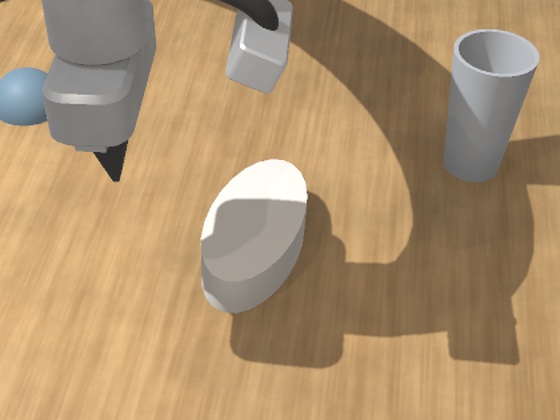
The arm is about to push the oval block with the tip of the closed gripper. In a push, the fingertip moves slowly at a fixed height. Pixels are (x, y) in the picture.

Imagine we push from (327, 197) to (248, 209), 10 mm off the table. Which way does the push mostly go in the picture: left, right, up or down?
left

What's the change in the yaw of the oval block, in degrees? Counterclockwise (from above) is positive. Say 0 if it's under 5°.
27
